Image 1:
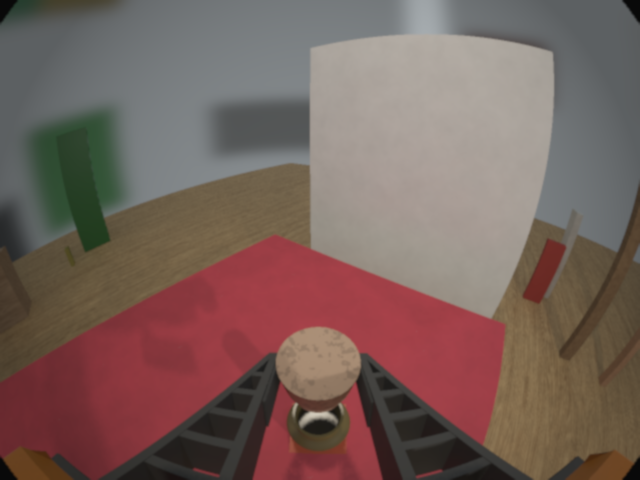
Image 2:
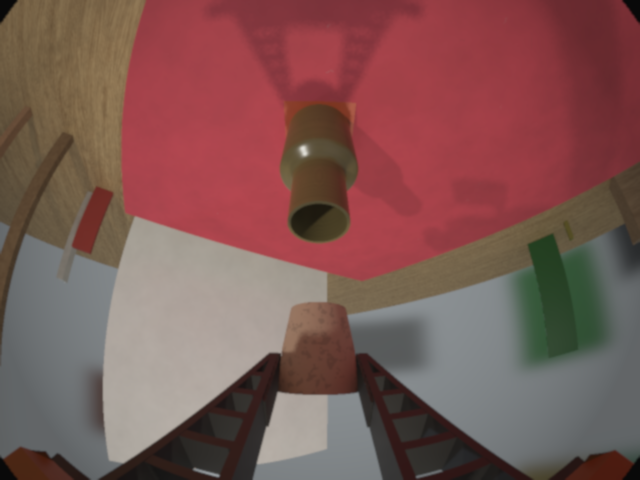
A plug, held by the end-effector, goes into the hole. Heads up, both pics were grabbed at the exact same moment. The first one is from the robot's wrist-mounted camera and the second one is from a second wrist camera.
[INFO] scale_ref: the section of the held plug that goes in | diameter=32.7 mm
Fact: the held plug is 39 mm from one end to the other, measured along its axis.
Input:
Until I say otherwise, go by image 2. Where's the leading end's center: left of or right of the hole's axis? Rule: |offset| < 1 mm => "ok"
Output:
ok

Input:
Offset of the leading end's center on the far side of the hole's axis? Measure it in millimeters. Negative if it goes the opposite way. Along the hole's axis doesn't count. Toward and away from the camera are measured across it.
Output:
5.3

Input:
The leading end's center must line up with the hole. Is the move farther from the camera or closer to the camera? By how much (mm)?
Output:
closer, 5.3 mm

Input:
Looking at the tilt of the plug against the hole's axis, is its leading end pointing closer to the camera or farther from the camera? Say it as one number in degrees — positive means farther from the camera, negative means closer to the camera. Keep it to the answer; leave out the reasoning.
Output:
-4

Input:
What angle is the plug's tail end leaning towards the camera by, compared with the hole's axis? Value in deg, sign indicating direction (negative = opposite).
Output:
-4

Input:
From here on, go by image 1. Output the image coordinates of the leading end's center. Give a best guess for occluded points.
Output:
[318, 390]

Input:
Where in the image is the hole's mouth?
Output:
[318, 413]

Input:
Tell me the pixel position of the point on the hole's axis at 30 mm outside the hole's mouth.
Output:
[317, 406]

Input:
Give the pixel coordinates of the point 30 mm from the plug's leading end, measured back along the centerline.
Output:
[318, 369]

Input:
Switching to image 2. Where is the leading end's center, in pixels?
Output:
[318, 310]

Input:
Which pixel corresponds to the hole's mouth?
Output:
[318, 224]

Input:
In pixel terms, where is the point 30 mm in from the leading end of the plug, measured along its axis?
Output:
[318, 373]

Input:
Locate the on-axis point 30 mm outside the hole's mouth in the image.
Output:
[318, 269]

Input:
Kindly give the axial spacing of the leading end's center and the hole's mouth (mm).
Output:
49.9 mm

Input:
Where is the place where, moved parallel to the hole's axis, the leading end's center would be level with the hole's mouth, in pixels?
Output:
[318, 230]

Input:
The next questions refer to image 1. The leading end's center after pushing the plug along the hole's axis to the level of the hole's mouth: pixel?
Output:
[318, 407]
